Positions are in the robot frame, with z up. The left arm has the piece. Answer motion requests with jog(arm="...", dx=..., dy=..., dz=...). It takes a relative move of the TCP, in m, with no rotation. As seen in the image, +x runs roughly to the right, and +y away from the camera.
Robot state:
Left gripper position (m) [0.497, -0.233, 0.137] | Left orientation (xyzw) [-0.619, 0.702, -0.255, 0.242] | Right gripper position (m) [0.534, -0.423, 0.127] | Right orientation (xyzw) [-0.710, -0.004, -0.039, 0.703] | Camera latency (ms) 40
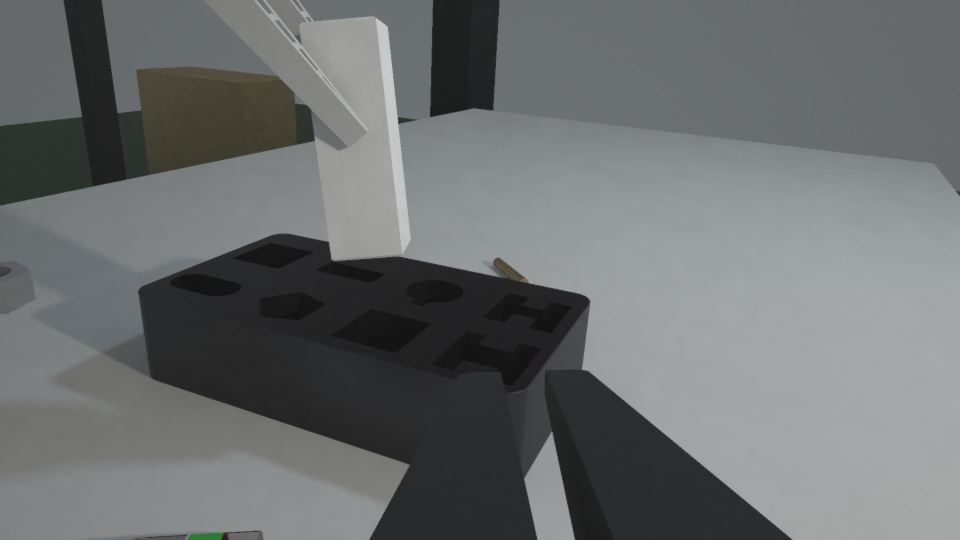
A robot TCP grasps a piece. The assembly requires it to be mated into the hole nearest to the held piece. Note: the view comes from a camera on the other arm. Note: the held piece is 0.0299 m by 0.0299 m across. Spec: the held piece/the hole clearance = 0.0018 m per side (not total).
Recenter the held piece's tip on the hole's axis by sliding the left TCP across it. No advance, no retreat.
jog(arm="left", dx=0.004, dy=-0.003, dz=0.000)
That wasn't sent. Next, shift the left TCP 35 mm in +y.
jog(arm="left", dx=0.000, dy=0.035, dz=0.000)
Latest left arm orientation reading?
[-0.619, 0.702, -0.255, 0.242]
